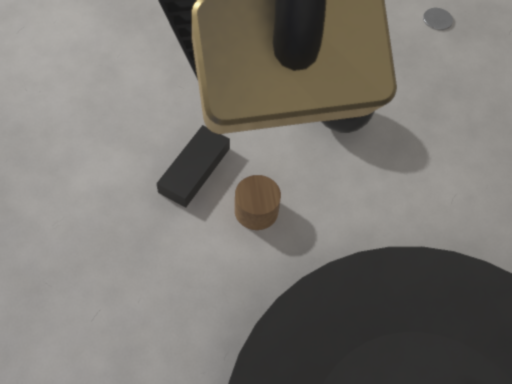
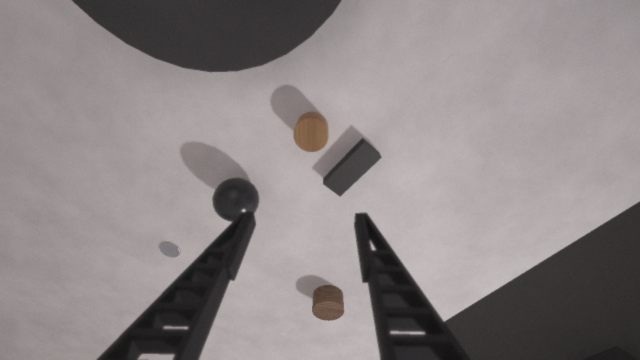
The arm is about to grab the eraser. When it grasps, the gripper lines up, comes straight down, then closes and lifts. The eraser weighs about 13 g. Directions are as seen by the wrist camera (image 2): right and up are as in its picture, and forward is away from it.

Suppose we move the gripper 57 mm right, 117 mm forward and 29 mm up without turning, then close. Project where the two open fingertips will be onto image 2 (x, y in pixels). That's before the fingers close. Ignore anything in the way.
(347, 168) and (397, 168)

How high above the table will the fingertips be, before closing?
9 mm

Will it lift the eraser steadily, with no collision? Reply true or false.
false

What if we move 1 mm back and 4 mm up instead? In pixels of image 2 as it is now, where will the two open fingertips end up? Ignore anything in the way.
(254, 209) and (354, 210)

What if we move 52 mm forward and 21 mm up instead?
(275, 175) and (343, 175)
